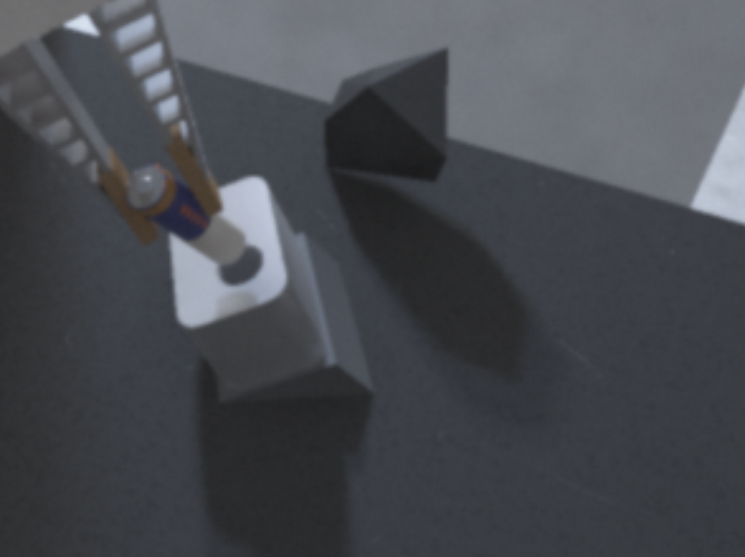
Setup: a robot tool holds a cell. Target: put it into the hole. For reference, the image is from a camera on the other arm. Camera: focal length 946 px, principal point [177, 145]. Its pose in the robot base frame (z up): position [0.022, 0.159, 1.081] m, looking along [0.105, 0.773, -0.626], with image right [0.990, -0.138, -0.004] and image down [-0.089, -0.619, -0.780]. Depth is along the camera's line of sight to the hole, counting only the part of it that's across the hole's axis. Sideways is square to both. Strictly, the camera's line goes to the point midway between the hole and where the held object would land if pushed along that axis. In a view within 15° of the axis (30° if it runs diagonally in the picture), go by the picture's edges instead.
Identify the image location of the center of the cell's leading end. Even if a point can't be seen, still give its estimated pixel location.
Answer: [227, 244]

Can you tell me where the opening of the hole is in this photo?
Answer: [239, 265]

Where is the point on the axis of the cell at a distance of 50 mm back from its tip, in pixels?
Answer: [145, 186]

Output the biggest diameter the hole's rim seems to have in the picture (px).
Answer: 47 px

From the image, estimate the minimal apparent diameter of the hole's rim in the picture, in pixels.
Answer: 33 px

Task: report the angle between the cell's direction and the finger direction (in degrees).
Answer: 22 degrees

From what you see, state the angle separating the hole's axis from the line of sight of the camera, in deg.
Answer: 46 degrees

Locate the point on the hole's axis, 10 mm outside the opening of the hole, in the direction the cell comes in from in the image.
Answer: [227, 246]

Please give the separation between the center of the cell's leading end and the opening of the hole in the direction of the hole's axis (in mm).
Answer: 10 mm

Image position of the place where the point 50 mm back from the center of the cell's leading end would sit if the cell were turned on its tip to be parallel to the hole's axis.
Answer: [161, 138]

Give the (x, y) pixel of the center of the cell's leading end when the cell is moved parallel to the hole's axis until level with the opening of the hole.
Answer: [239, 263]

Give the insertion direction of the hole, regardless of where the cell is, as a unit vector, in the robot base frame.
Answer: [0.42, -0.03, -0.91]

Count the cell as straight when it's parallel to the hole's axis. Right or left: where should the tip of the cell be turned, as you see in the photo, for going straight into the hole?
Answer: left

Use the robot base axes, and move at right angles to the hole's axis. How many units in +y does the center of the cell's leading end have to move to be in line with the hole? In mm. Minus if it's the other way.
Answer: -1

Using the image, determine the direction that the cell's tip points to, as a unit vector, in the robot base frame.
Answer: [0.54, 0.26, -0.80]

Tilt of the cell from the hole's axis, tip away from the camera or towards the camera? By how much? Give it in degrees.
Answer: away, 15 degrees

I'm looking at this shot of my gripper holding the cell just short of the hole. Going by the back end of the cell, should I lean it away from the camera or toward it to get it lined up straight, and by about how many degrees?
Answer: Away from the camera, 15°
